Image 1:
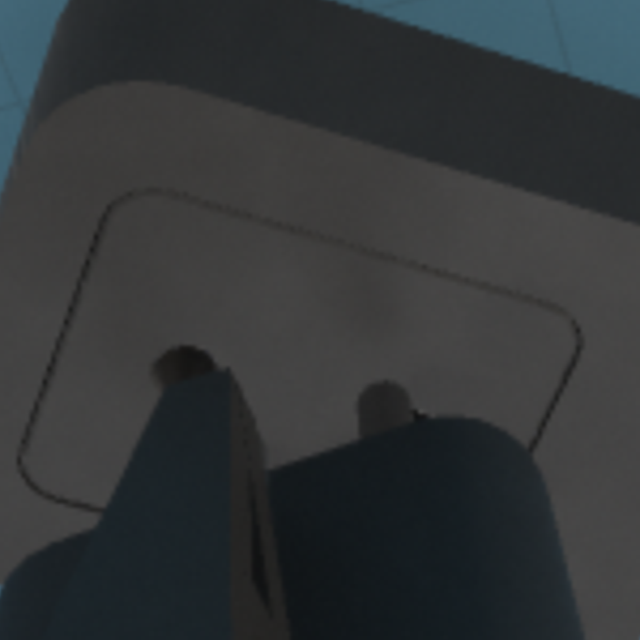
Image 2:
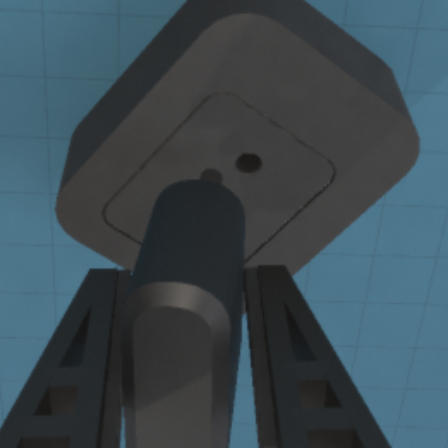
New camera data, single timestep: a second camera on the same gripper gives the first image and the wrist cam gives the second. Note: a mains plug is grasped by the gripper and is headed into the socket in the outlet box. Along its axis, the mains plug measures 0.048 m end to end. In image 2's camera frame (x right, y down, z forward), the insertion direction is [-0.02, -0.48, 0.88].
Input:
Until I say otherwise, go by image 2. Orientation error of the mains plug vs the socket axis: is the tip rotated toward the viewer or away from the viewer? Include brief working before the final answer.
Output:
If it were straight, the mains plug would be seen about 39° from end-on
It's seen about 35° from end-on
Its rear end leans 39 - 35 = 4° toward the viewer, so its tip points away from the viewer
Final answer: away
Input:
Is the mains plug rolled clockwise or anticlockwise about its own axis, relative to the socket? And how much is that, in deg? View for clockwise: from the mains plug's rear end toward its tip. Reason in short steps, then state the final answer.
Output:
Across its tip, its midline runs from [200, 217] to [221, 218]
Matched to the socket, that would run from [203, 212] to [219, 224]
So it's rolled about 39° anticlockwise
Final answer: 39 degrees anticlockwise
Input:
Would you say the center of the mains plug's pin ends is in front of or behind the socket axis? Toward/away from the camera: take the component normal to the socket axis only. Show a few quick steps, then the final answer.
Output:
Image 2: tip at [211, 218], socket at [217, 194]
Image 1: tip at [271, 440], socket at [296, 404]
Let g be the gap along the axis, d the offset away from image 2's camera, and s the offset to the right in image 2
s ≈ -1.4 mm
In image 2 it looks 4.6 mm out along the axis: 0.61 g + 0.79 d + 0.01 s = 4.6
In image 1 it looks -1.9 mm across the axis (right is positive): -0.92 d + 0.38 s = -1.9
Solving: g = 5.6 mm, d = 1.5 mm
Final answer: behind
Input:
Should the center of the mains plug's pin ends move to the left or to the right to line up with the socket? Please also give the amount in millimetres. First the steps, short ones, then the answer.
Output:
Tip at [211, 218], socket at [217, 194]
Gap along the axis ≈ 5.6 mm
Pushed straight in, it lands at [211, 200]
Its miss has a component of 6.8 px to the left
Scale that way ≈ 4.95 px/mm
Offset = 6.8 / 4.95 = 1.4 mm
Final answer: 1.4 mm right
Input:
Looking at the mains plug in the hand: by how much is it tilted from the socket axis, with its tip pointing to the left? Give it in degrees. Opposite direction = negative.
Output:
-7
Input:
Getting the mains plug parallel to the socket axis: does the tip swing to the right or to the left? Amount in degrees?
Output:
7 degrees left
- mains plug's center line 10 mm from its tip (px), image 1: [272, 507]
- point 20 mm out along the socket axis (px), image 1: [291, 571]
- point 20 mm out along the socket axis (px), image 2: [219, 262]
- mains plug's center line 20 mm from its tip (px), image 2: [198, 283]
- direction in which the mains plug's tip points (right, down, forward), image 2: [0.10, -0.40, 0.91]
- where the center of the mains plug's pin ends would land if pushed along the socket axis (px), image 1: [272, 397]
